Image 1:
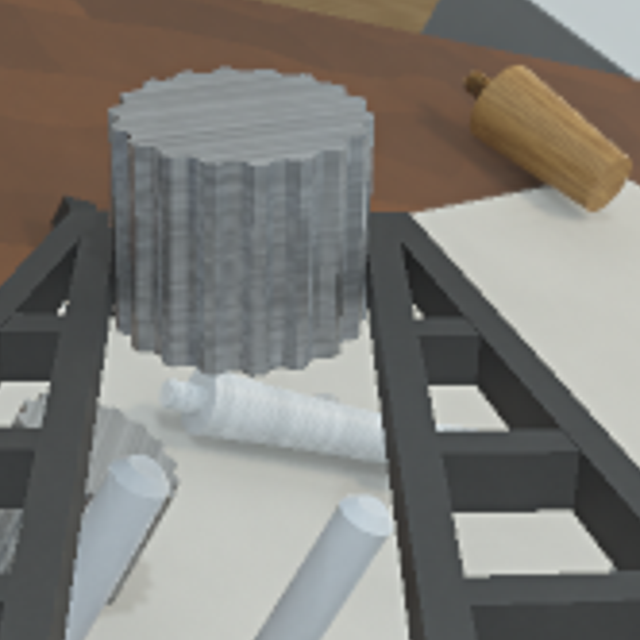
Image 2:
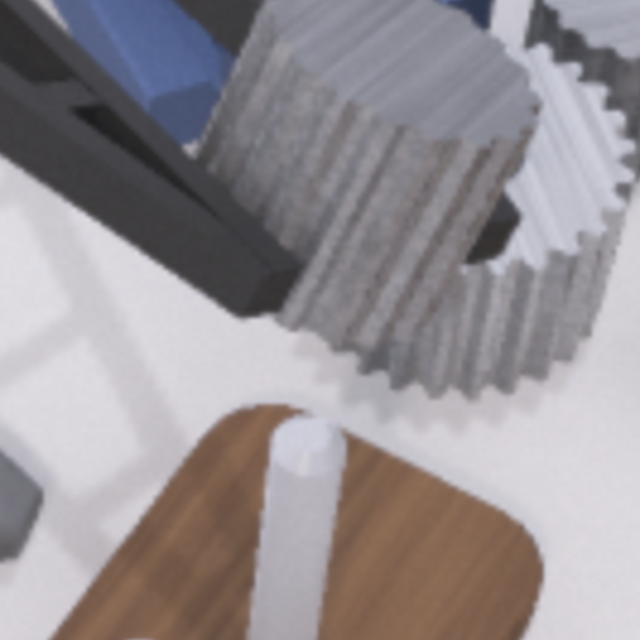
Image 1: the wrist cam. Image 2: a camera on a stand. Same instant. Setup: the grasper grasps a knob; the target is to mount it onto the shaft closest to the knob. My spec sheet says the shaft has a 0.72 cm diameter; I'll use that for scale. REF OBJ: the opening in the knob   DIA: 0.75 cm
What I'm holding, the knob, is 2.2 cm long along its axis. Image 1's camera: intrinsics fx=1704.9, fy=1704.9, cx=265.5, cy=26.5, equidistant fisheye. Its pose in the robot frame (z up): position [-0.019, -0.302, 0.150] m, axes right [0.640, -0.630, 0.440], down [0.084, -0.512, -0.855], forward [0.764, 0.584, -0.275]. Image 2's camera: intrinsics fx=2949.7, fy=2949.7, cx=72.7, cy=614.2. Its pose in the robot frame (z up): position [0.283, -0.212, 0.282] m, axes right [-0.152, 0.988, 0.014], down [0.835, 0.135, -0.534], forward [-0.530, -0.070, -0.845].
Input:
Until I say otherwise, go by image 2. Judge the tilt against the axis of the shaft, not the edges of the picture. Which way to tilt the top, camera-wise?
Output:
Toward the camera.

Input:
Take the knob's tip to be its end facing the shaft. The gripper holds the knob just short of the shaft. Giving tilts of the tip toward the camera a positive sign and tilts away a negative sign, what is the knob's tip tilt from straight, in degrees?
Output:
+19°

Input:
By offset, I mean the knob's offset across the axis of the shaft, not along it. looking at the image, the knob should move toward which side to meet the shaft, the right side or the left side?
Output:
the right side

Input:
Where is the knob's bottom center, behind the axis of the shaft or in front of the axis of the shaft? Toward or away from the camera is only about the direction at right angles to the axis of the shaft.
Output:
behind

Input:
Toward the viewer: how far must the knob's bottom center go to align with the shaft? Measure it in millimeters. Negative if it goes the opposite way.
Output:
2.7

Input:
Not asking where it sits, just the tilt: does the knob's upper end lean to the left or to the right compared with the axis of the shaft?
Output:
right

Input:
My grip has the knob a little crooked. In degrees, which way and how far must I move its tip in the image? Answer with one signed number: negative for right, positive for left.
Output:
-17°

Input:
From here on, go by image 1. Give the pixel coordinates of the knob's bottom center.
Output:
(239, 313)

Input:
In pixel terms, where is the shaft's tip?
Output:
(146, 466)

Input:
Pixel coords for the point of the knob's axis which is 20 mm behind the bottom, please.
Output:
(240, 131)

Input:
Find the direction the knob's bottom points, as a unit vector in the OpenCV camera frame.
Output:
[-0.01, 0.95, 0.32]

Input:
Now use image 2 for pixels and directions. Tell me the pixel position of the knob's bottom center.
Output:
(303, 255)

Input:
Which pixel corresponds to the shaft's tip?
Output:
(310, 436)

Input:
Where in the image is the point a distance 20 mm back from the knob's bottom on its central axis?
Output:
(396, 71)

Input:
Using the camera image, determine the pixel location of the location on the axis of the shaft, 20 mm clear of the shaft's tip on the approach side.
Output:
(328, 305)

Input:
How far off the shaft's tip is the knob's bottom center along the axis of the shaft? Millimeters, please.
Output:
23.4 mm

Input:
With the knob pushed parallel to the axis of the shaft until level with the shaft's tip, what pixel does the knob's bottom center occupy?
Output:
(284, 410)

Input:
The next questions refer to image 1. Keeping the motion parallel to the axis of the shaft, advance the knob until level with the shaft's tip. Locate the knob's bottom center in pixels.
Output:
(144, 485)
